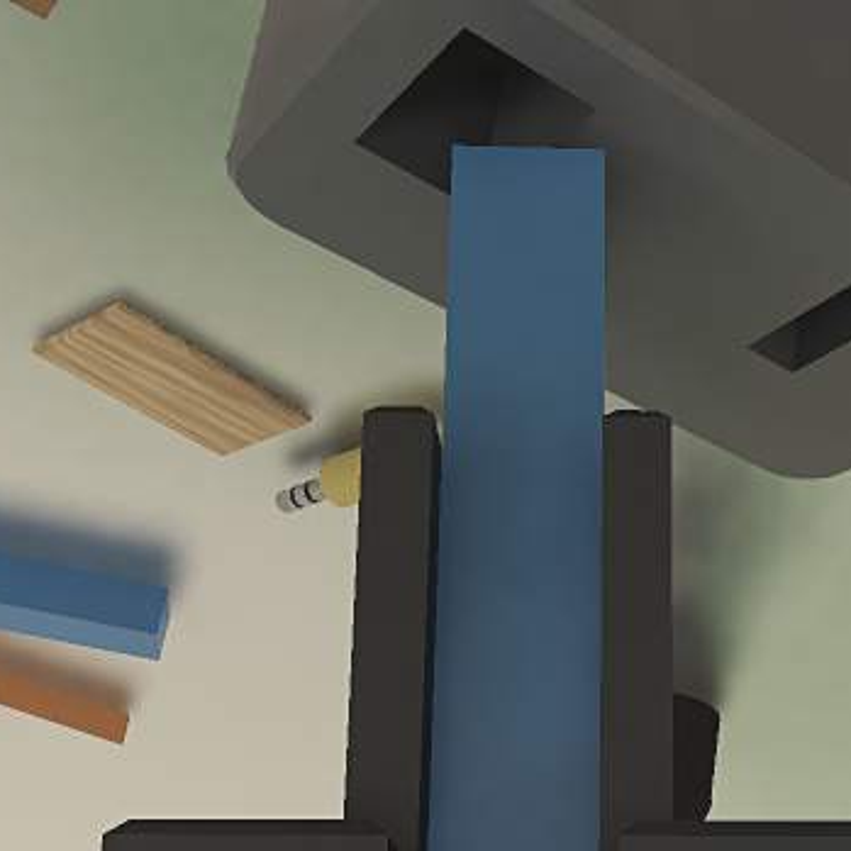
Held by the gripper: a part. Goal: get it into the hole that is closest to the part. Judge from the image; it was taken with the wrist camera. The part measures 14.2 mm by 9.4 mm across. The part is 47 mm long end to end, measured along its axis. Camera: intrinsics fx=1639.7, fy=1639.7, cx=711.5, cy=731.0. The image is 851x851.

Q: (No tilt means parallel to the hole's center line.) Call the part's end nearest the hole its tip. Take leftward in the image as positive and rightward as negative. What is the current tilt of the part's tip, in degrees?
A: 8°

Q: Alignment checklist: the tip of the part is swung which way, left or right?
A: left

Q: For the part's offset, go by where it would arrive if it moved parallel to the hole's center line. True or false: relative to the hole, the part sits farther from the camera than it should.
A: True

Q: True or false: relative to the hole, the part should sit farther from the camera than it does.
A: False

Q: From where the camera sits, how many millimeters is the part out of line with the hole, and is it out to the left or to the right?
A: 4.9 mm, to the right

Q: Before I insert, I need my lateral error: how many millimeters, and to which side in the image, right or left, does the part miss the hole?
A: 4.9 mm, right

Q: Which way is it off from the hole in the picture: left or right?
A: Right

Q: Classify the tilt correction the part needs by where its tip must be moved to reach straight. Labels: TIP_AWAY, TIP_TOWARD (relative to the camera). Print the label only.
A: TIP_AWAY

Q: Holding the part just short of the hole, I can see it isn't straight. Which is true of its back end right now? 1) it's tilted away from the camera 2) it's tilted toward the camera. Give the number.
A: 1

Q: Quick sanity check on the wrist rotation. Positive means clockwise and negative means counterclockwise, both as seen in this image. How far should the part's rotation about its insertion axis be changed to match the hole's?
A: 35°

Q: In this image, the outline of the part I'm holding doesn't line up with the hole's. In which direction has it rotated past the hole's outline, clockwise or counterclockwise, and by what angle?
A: Counterclockwise, 35°.

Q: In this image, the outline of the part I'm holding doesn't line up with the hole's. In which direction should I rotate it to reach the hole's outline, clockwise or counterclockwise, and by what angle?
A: Clockwise, 35°.
